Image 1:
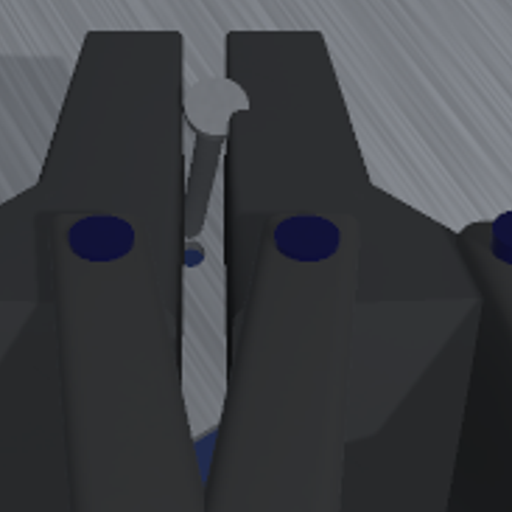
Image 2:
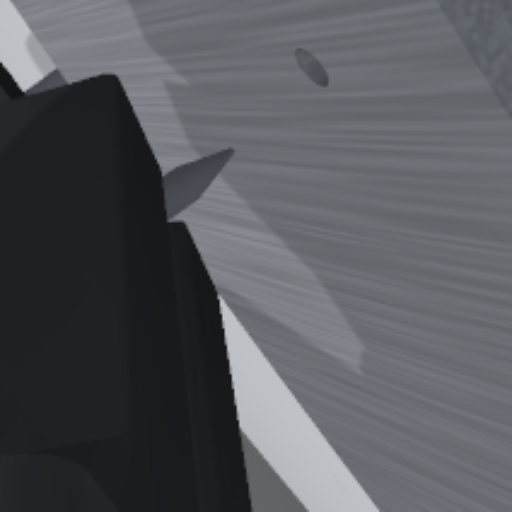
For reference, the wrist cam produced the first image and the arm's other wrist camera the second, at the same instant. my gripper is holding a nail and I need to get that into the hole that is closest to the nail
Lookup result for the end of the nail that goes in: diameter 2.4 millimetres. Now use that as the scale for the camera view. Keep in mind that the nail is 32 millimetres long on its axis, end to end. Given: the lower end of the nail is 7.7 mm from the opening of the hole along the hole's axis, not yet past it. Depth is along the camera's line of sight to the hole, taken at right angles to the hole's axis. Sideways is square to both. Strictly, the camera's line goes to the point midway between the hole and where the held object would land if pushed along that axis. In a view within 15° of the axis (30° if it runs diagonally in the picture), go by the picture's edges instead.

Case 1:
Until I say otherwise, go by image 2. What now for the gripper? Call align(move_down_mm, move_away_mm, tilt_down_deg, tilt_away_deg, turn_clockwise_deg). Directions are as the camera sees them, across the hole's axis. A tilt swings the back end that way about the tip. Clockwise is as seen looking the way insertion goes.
align(-0.8, 0.5, 3, 3, 0)
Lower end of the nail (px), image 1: [188, 237]
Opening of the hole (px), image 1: [190, 253]
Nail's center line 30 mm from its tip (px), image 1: [214, 117]
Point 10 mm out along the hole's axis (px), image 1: [189, 222]
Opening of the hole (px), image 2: [311, 67]
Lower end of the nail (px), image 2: [233, 150]
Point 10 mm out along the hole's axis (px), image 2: [195, 164]
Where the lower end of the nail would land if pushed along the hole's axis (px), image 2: [321, 74]
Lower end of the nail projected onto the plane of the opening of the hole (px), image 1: [189, 261]
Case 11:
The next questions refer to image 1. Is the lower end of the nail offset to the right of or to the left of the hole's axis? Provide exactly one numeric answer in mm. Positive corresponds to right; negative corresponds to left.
0
